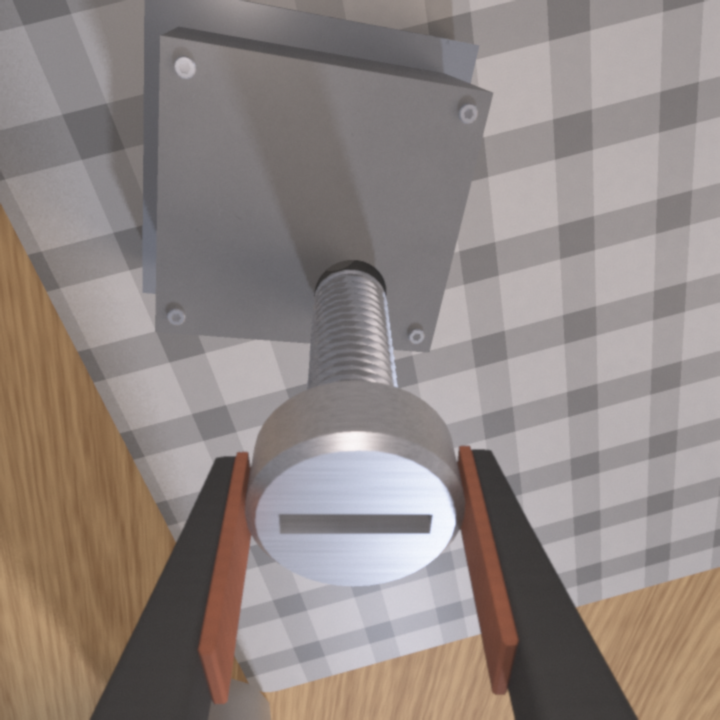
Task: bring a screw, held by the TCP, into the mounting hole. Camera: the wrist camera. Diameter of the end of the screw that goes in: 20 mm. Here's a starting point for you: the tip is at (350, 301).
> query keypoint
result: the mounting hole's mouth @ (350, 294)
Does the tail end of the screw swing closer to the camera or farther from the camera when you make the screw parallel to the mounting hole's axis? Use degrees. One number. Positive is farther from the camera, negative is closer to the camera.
-2
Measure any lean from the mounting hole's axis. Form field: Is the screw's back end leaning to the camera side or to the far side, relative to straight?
The back end leans 2° to the far side.
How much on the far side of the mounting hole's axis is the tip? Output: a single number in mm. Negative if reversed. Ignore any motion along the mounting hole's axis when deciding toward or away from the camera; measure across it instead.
-0.6
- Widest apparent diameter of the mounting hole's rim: 73 px
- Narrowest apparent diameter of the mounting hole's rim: 66 px
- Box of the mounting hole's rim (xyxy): [314, 259, 386, 327]
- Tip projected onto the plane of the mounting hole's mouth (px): (347, 293)
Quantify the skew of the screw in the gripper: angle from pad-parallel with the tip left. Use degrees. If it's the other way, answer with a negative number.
0
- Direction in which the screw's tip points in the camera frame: [-0.03, -0.57, 0.82]
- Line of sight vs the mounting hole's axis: 25°
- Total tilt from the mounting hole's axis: 9°
